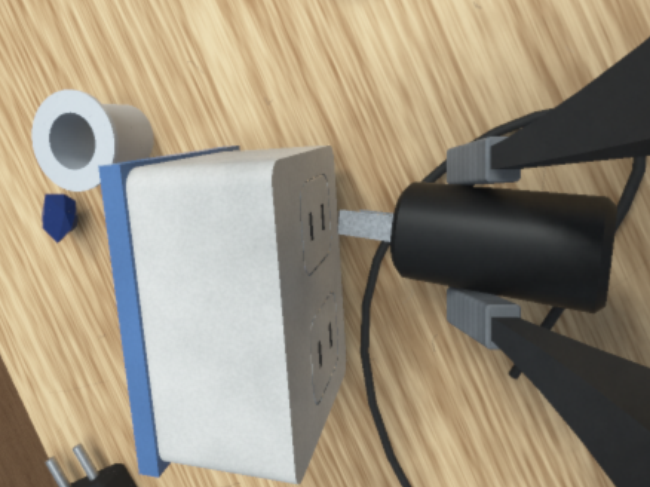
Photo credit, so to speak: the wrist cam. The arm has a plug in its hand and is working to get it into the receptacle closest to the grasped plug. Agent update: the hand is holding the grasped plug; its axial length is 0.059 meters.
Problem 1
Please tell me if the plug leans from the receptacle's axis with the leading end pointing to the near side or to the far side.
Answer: Far side

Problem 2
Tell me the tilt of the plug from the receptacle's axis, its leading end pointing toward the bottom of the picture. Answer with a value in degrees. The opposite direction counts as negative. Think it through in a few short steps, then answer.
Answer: Leading end at (349,221)
50 mm back along its center line: (559,248)
If it were straight, that would be at (557,218)
The difference has a component of 28.7 px toward the bottom of the picture
At about 4.41 px/mm, that's 28.7 / 4.41 = 6.5 mm
Its back end leans asin(6.5 / 50) = 7° that way, so its leading end points toward the top of the picture
So: -7
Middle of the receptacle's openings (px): (317,221)
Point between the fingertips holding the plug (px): (460,235)
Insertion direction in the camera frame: [-0.94, 0.02, 0.33]
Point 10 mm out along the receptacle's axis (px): (353,221)
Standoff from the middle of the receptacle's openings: 9.0 mm
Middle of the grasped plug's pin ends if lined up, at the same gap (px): (349,221)
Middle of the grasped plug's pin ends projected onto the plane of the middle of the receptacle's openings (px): (317,221)
